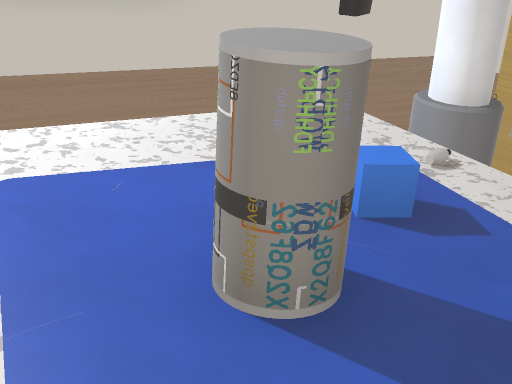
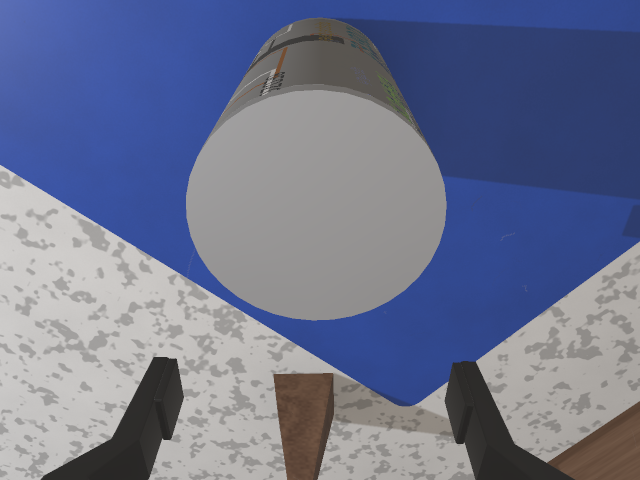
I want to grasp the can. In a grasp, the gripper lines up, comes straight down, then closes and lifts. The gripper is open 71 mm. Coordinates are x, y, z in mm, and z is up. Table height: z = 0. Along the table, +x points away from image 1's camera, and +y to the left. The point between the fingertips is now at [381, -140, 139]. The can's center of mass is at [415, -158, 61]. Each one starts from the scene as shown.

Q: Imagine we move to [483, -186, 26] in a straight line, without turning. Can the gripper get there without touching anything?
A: No.

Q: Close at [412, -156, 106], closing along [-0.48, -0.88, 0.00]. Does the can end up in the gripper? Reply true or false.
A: true

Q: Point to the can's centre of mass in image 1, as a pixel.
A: [285, 170]

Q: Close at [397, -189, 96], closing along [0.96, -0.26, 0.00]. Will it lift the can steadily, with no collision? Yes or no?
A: No

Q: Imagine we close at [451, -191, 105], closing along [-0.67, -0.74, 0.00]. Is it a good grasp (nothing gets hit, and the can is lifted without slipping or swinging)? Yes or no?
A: No

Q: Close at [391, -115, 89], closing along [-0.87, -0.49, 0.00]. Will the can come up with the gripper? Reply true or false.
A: false

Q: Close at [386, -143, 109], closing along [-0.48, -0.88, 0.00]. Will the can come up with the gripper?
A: No.

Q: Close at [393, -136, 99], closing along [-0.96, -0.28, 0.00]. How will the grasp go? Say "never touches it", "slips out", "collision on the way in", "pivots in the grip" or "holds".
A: collision on the way in

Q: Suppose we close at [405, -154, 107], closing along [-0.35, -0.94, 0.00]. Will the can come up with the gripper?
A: Yes

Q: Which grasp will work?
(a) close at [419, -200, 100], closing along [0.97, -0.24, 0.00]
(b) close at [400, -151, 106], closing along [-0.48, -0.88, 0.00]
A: (b)

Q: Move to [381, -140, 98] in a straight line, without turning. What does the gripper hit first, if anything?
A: Nothing
